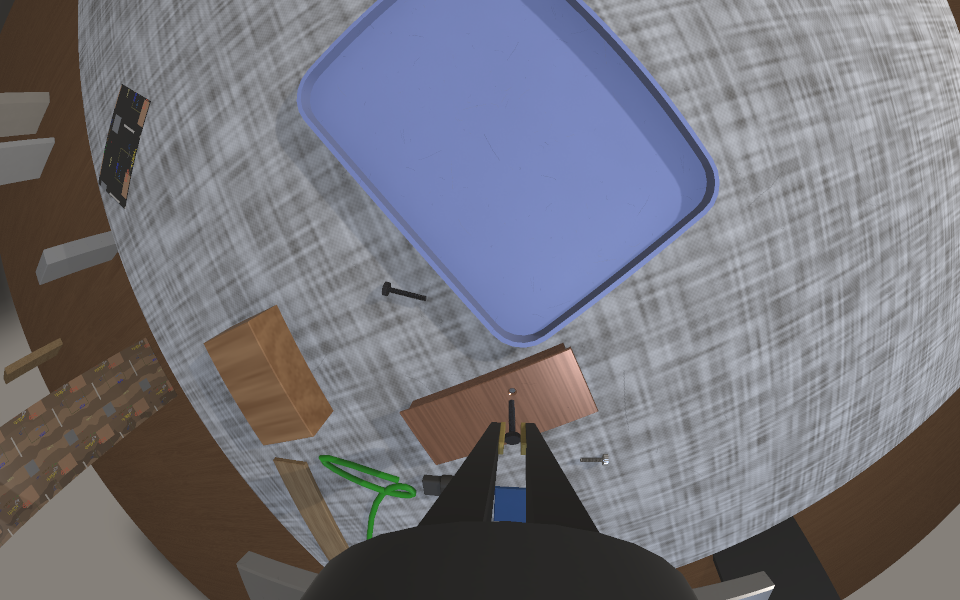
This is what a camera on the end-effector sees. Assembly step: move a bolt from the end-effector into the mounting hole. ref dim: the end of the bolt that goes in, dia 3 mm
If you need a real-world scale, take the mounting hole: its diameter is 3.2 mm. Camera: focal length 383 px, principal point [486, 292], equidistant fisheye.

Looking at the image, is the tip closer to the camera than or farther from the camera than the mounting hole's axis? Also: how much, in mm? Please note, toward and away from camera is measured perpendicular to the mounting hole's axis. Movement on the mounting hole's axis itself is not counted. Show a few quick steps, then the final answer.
Tip at [511, 401], mounting hole at [512, 391]
Gap along the axis ≈ 14.5 mm
Pushed straight in, it lands at [512, 385]
Its miss has a component of 6.2 px closer to the camera
Scale that way ≈ 1.7 px/mm
Offset = 6.2 / 1.7 = 3.6 mm
=> Closer, 3.6 mm
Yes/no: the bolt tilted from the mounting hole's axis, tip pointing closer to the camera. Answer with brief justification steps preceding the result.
Tip at [511, 401]
20 mm back along its center line: [512, 436]
If it were straight, that would be at [509, 427]
The difference has a component of 10.4 px farther from the camera
At about 1.83 px/mm, that's 10.4 / 1.83 = 5.7 mm
Its back end leans asin(5.7 / 20) = 17° that way, so its tip points closer to the camera
=> Yes
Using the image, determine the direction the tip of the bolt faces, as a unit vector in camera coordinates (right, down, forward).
[0.02, -0.55, 0.83]
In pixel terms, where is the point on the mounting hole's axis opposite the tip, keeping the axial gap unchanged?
[511, 407]
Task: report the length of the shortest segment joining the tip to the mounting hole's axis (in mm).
3.6 mm
